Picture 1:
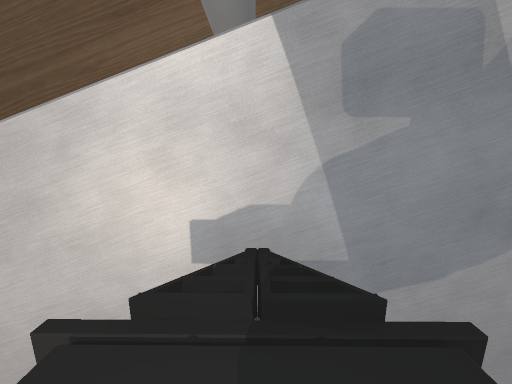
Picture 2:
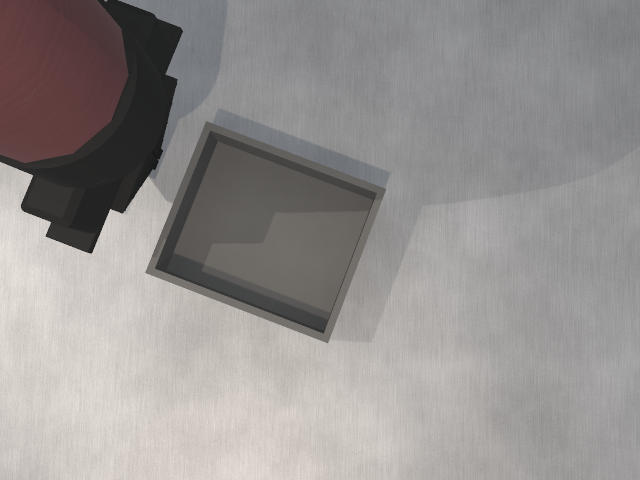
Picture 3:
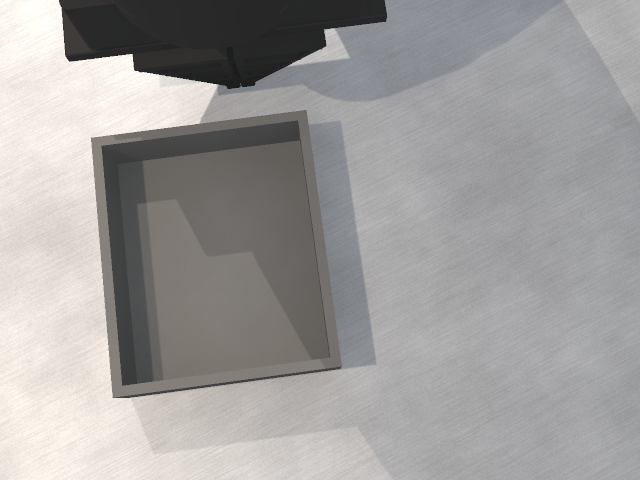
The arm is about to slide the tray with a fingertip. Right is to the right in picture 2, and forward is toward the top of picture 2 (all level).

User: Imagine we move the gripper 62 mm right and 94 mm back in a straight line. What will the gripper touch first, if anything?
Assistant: The tray
